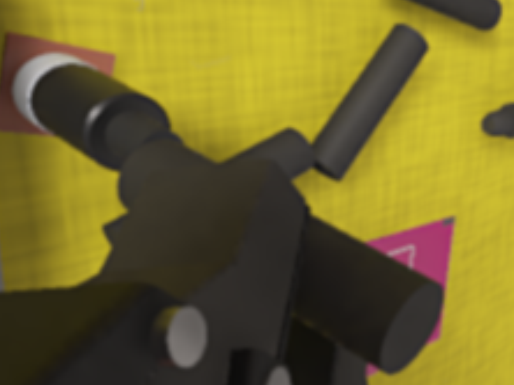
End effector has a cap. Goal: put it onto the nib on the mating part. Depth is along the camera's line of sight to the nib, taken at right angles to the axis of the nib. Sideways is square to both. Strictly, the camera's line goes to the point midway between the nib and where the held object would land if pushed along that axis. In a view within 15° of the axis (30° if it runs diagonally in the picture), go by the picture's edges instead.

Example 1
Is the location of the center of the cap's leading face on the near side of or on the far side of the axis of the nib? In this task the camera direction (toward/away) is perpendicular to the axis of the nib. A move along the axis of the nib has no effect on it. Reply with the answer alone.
Near side
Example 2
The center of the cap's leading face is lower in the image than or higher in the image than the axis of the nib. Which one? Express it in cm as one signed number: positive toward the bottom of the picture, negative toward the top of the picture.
0.37
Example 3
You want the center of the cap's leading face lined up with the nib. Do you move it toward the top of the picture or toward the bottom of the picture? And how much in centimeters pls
Up, 0.37 cm
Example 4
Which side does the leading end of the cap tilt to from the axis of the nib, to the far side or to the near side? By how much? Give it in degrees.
Near side, 8°
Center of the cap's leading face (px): (156, 177)
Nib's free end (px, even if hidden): (185, 165)
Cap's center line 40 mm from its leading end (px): (359, 296)
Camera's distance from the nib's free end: 10.9 cm
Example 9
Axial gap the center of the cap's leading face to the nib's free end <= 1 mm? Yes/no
Yes
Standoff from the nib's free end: 0.10 cm
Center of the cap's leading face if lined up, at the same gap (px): (188, 167)
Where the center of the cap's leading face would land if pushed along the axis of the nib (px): (153, 175)
